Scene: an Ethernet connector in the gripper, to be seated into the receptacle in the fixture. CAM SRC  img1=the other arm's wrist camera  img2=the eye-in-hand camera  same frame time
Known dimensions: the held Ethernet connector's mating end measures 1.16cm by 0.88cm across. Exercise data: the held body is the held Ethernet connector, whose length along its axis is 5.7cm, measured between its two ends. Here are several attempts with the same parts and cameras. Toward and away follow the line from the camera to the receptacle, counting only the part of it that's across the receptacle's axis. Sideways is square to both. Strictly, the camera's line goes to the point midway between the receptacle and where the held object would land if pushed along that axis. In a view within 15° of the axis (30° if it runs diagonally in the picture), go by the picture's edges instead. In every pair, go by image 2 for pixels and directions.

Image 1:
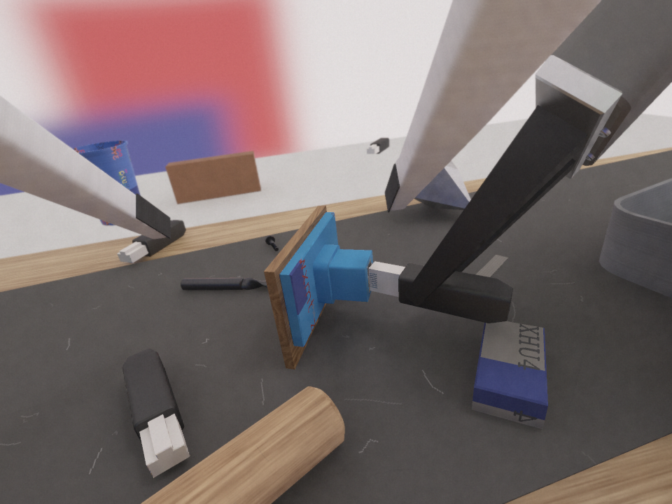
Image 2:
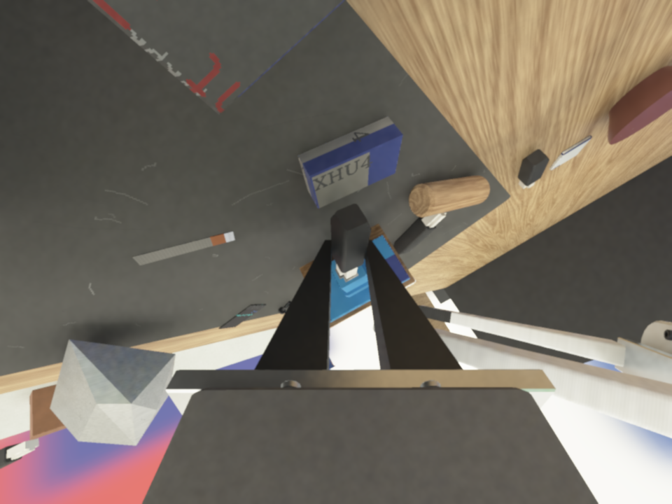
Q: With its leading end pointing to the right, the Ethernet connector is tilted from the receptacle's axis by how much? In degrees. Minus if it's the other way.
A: -13
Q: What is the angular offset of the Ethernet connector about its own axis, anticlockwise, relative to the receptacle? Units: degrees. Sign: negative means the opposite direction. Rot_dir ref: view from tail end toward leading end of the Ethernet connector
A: 0
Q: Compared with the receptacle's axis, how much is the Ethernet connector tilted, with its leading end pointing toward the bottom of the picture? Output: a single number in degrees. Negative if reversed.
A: 7
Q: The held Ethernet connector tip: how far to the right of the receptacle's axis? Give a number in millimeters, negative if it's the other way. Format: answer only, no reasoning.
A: 0
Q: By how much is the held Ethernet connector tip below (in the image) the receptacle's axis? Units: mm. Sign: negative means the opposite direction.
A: 0
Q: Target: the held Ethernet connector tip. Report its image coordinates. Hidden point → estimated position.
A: [346, 268]
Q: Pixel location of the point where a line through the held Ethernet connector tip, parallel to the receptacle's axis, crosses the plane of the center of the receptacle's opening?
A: [346, 269]

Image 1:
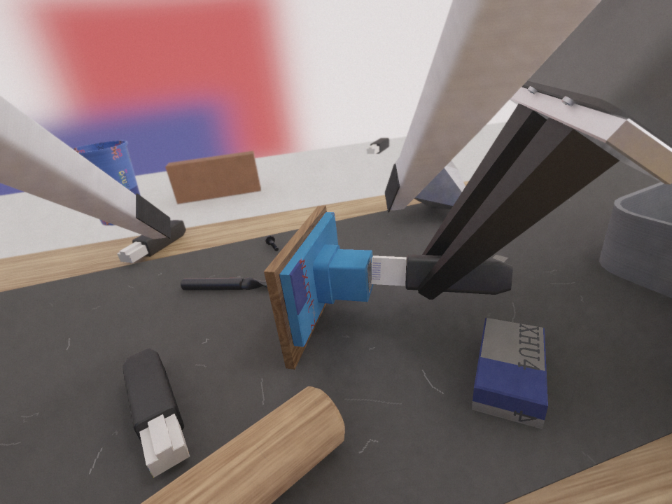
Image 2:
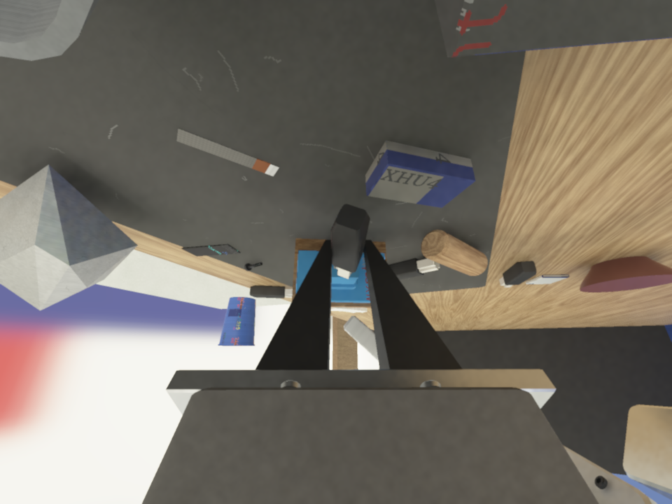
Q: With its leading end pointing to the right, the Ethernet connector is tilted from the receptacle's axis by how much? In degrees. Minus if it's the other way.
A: 7
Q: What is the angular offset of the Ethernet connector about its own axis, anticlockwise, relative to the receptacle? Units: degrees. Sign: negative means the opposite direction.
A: -22
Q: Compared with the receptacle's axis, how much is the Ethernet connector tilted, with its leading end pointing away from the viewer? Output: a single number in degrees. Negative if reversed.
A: -1
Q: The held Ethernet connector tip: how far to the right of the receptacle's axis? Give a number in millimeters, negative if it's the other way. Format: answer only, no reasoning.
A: 2
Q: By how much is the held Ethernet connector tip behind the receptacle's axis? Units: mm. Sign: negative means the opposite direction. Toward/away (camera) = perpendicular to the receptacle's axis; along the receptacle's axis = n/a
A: -3
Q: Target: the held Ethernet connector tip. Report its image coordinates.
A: [346, 268]
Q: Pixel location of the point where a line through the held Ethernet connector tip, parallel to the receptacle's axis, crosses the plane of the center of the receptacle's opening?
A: [346, 269]

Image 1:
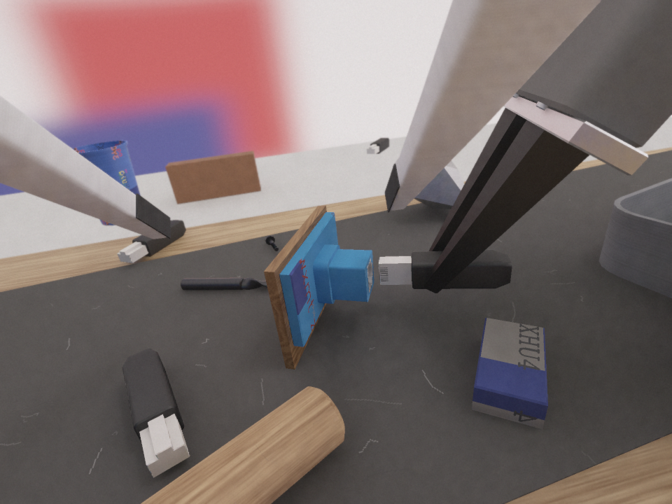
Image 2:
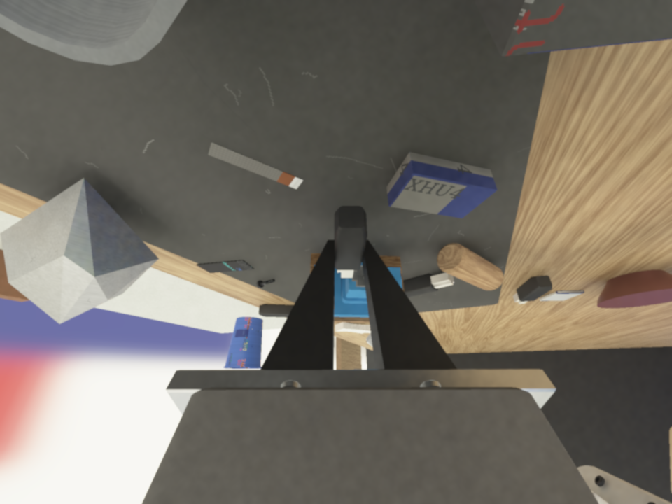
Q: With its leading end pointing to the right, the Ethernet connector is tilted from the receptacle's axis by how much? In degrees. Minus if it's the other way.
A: 4
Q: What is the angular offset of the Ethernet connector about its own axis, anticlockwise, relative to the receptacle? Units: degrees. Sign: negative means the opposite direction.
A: 0
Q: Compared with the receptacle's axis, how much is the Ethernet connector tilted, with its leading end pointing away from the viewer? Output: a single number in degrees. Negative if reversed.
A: 3
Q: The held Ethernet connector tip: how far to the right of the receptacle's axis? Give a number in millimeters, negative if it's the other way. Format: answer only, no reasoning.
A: -11
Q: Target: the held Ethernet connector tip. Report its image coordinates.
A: [346, 268]
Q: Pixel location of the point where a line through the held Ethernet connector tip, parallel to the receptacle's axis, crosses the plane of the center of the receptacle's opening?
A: [346, 270]

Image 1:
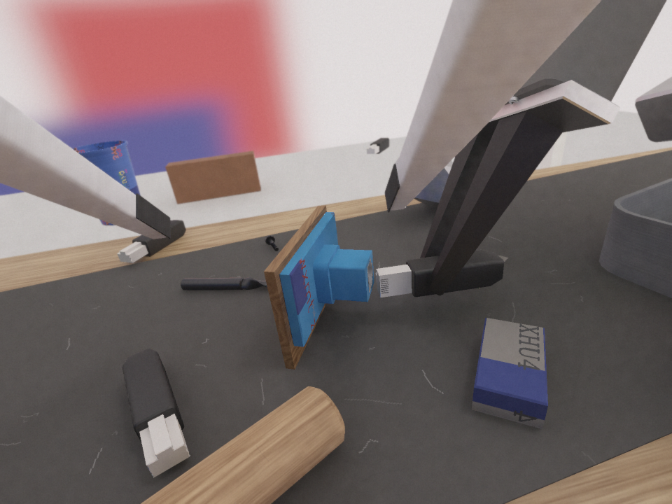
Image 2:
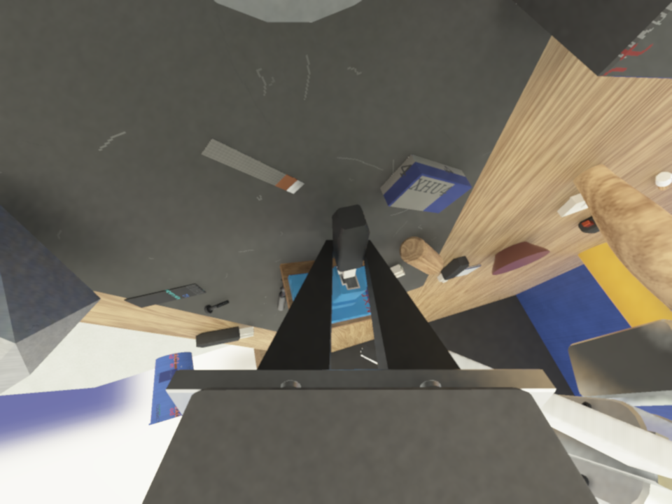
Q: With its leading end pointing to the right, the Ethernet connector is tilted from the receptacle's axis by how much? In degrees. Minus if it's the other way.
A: 12
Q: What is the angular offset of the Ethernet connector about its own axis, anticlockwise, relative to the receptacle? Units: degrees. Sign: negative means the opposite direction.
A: -2
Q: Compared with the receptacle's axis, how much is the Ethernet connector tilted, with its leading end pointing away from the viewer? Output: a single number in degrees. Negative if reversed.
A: 18
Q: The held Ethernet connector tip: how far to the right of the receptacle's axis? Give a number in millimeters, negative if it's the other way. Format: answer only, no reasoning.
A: -6
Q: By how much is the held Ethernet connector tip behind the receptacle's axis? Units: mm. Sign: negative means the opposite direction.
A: 1
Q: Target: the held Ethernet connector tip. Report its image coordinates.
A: [346, 268]
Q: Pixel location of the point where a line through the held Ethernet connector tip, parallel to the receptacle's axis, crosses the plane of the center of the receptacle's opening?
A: [344, 270]
